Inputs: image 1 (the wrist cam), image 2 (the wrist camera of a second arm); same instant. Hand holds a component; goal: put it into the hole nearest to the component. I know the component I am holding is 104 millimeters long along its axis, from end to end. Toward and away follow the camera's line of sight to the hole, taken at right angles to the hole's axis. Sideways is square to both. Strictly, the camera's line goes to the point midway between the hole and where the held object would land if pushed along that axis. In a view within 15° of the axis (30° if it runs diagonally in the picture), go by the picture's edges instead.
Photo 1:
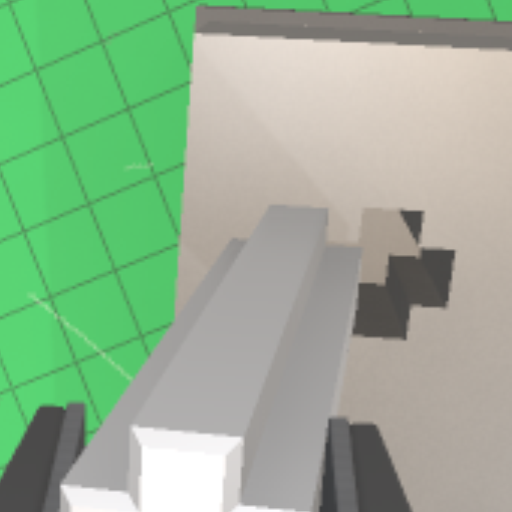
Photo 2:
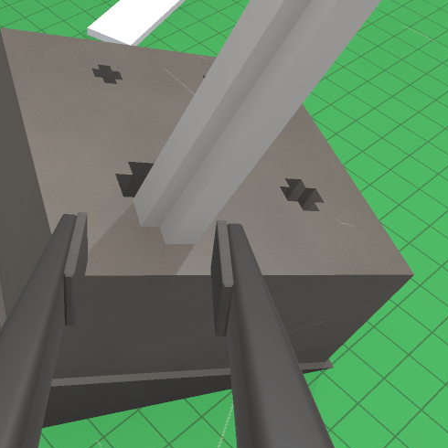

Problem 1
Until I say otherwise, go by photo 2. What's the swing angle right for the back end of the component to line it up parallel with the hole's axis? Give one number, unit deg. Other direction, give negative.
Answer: -3.7

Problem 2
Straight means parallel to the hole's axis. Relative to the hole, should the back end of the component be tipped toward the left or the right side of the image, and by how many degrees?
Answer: Toward the left side, 3.7 degrees

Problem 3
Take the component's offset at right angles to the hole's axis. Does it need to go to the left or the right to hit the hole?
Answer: left

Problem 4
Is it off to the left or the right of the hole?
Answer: right

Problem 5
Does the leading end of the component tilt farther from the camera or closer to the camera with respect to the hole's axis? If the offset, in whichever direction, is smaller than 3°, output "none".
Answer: farther

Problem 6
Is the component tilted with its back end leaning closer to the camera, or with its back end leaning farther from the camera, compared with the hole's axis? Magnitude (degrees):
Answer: closer, 4.8°

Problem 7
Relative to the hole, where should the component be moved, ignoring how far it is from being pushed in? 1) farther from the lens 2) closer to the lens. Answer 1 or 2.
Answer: 1

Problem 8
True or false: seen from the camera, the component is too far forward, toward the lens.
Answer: True
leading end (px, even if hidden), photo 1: (294, 269)
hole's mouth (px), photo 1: (384, 274)
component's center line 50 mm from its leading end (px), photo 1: (257, 361)
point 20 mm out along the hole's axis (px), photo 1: (397, 306)
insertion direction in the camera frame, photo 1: [0.12, -0.36, 0.93]
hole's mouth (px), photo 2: (151, 186)
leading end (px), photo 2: (168, 216)
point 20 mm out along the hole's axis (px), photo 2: (178, 131)
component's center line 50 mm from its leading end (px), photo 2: (265, 72)
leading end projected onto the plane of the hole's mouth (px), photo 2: (164, 222)
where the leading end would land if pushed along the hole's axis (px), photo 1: (294, 266)
